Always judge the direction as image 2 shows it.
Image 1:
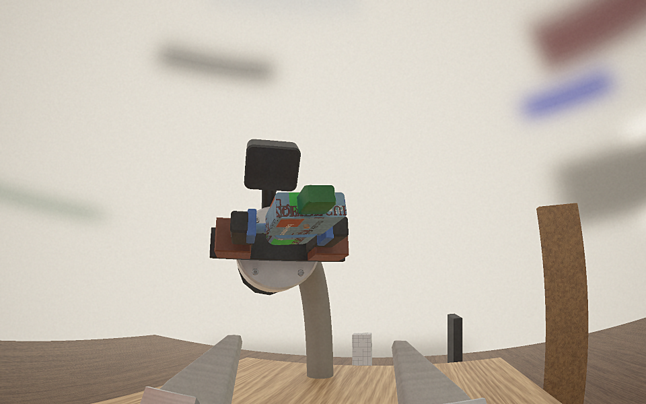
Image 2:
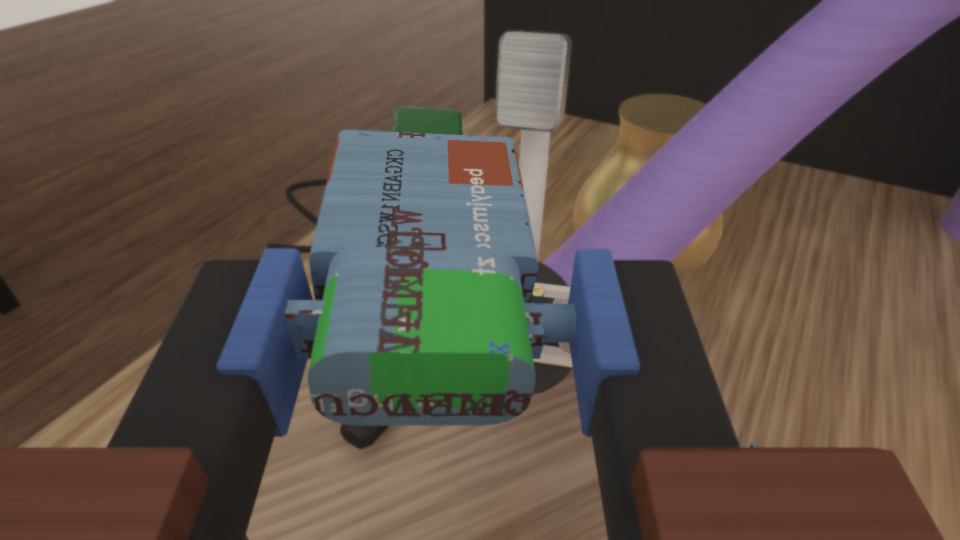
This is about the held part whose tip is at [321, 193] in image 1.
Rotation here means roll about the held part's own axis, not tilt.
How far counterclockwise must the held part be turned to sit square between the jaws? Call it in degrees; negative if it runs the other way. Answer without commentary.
4.9
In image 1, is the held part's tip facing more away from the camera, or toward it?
toward
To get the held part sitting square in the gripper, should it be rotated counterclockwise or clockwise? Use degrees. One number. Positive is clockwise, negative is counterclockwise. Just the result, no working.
-4.9
